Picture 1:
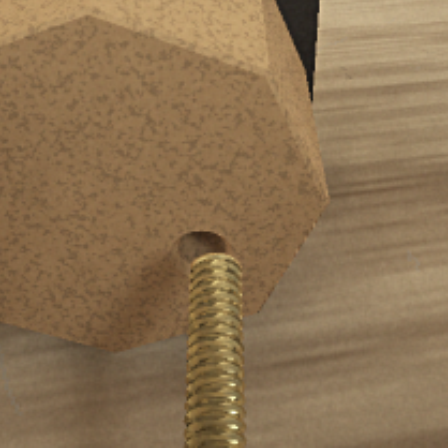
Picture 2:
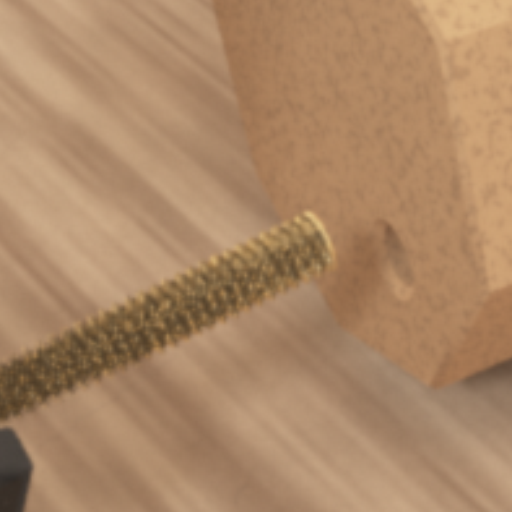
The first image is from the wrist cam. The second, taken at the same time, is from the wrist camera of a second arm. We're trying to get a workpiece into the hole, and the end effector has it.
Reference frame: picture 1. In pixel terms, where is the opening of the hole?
(201, 254)

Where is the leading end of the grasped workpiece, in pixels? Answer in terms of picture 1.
(215, 267)

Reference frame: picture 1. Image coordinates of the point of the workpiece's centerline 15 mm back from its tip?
(215, 370)

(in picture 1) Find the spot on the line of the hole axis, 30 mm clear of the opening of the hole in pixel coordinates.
(197, 440)

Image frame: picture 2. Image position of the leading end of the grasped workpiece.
(322, 239)

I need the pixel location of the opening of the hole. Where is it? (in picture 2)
(391, 259)

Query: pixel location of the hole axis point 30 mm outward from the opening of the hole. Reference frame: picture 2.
(179, 342)

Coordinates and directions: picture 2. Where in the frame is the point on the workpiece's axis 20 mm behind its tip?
(172, 311)

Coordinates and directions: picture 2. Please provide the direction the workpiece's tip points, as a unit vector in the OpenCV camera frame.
[0.85, -0.46, 0.24]

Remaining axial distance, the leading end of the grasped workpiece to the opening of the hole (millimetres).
11.1 mm

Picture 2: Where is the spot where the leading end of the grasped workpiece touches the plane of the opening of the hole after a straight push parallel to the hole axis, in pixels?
(401, 209)

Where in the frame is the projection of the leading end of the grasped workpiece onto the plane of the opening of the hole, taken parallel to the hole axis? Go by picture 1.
(215, 211)

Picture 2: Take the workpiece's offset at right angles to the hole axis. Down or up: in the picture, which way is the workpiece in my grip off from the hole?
up

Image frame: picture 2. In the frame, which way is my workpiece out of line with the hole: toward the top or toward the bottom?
top

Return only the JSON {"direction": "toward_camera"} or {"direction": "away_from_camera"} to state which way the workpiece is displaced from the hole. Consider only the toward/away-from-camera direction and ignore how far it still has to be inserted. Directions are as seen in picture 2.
{"direction": "toward_camera"}

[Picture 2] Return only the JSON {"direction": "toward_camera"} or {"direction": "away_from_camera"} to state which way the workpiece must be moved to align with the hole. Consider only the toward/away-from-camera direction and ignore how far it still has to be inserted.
{"direction": "away_from_camera"}

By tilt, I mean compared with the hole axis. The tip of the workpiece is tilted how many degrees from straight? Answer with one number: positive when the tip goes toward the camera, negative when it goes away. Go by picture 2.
+4.9°

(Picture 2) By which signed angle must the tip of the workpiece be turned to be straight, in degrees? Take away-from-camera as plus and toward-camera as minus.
+4.9°

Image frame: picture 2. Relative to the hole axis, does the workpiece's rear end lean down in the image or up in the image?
Down
